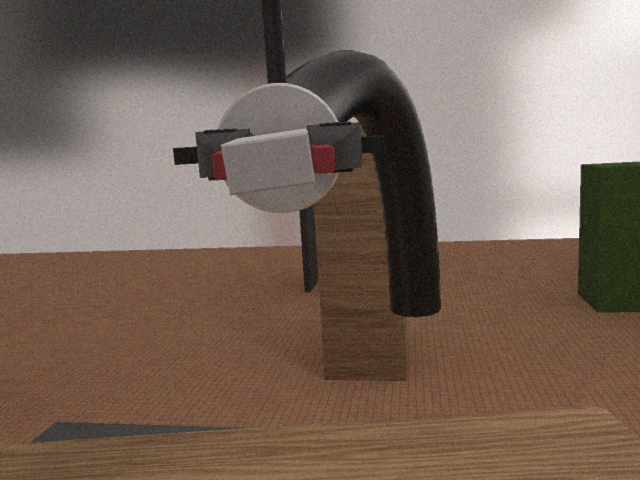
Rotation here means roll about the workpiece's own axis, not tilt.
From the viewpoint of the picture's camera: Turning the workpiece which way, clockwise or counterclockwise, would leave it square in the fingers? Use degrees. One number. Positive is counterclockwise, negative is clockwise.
-4.9
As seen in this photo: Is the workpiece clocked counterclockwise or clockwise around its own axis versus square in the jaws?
Counterclockwise
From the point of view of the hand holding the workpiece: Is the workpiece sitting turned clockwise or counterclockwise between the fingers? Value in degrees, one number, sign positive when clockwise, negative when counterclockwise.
4.9
